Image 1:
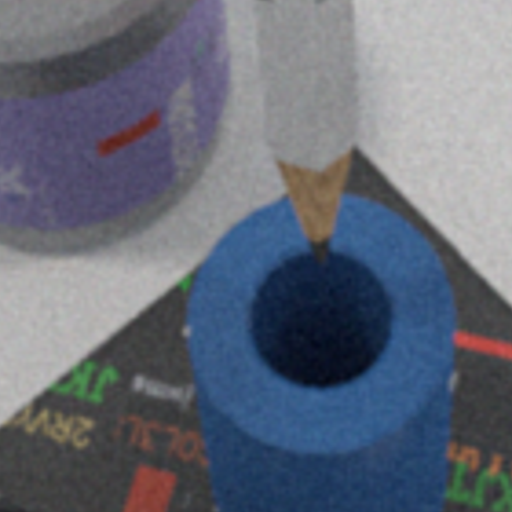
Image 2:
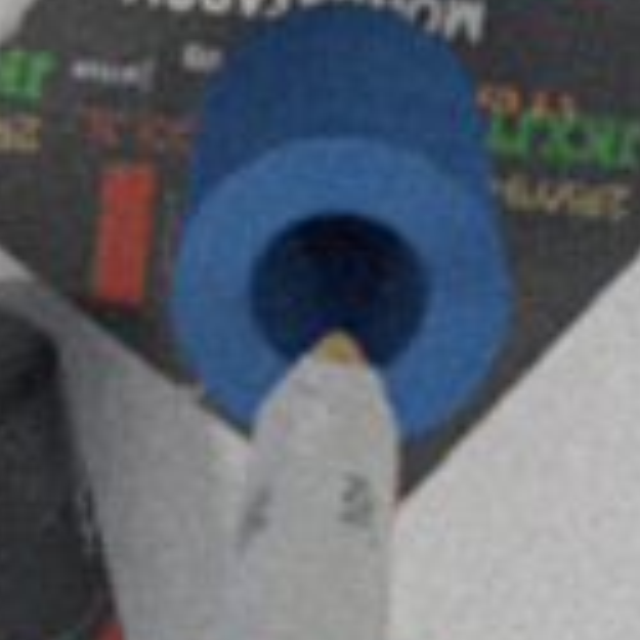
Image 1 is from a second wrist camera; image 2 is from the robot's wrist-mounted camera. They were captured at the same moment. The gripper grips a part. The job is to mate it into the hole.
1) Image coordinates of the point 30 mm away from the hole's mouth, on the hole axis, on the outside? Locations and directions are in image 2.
(339, 448)

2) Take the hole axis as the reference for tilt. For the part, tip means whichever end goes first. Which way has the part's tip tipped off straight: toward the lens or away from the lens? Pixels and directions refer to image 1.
Toward the lens, by 7°.

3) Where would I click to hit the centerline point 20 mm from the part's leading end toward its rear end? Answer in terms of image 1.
(311, 142)

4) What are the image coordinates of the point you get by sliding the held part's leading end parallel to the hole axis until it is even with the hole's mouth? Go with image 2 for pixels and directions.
(339, 285)

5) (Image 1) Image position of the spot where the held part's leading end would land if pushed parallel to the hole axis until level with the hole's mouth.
(323, 304)

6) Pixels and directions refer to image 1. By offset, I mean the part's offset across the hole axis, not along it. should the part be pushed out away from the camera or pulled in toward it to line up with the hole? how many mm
pulled in toward the camera, 1.2 mm

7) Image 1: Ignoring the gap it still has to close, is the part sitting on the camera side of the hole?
No

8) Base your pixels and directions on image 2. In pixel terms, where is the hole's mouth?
(338, 298)

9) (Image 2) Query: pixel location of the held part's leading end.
(339, 334)

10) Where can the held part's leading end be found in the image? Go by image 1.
(320, 258)

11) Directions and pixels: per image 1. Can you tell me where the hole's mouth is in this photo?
(321, 315)

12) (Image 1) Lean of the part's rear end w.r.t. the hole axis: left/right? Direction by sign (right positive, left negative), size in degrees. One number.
-1

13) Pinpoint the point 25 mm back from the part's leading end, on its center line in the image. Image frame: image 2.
(327, 431)

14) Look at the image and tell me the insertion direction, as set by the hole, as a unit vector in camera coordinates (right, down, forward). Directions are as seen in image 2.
[0.02, -0.29, 0.96]
